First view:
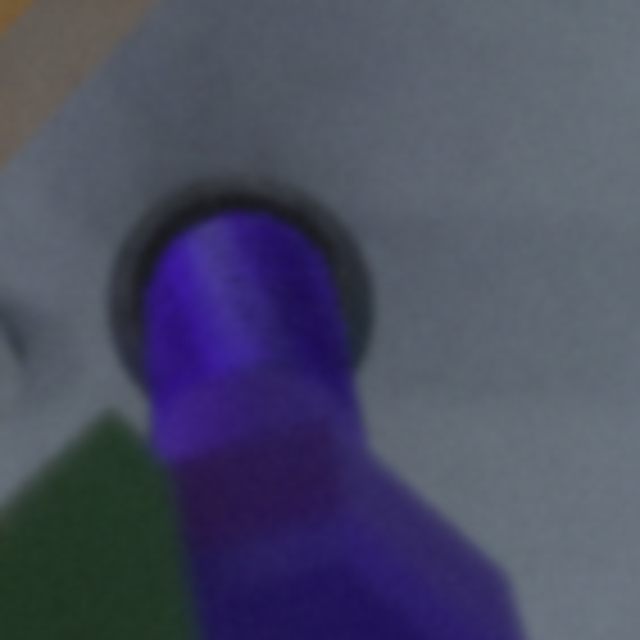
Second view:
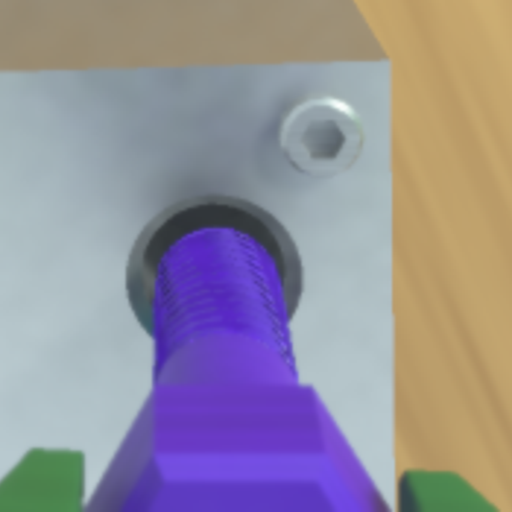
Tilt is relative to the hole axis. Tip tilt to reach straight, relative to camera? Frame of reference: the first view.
3° away from the camera.
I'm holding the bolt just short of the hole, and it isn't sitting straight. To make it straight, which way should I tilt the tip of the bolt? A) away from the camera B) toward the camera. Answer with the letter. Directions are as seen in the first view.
A
